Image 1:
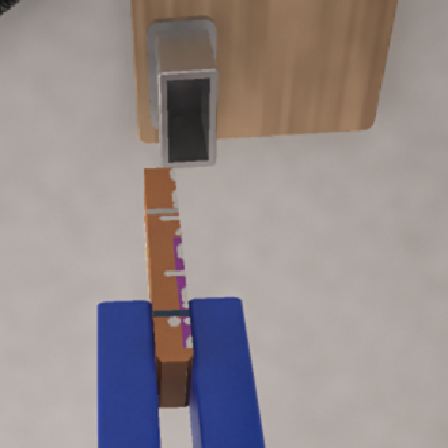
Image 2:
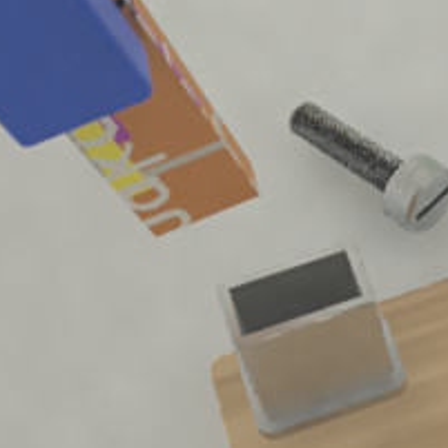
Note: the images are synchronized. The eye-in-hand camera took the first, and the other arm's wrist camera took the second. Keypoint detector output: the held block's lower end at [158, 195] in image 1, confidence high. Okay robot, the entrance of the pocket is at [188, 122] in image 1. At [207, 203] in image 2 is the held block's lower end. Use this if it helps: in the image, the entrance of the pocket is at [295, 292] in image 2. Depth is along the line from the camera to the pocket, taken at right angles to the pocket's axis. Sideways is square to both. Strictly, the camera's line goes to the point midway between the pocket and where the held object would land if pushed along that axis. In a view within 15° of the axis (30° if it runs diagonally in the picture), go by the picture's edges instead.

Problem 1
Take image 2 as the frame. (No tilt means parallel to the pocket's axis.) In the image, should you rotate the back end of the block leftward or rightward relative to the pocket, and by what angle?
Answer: Rightward, 9.8°
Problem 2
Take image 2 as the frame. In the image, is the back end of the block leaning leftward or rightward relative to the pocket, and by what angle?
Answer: Leftward, 9.8°
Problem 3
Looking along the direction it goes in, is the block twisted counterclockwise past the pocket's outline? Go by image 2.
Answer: No.
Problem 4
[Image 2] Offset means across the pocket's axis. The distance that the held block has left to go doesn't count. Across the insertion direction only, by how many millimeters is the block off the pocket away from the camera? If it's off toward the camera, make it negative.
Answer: +9 mm
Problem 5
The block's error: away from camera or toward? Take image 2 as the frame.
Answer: Away from the camera.
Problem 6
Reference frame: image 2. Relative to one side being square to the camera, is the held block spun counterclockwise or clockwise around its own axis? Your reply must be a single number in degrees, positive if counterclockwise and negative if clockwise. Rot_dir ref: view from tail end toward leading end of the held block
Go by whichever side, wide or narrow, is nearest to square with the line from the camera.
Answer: -18.0
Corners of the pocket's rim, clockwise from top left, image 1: [166, 80], [210, 78], [208, 160], [168, 162]
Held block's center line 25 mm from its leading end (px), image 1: [164, 274]
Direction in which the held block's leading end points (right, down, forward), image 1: [-0.03, -0.82, 0.57]
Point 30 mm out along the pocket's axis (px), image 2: [255, 179]
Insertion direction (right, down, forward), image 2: [0.05, 0.59, 0.81]
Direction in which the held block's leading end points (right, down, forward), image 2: [0.20, 0.52, 0.83]
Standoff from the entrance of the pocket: 19 mm
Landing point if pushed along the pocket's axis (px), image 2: [234, 270]
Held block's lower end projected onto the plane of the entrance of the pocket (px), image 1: [155, 156]
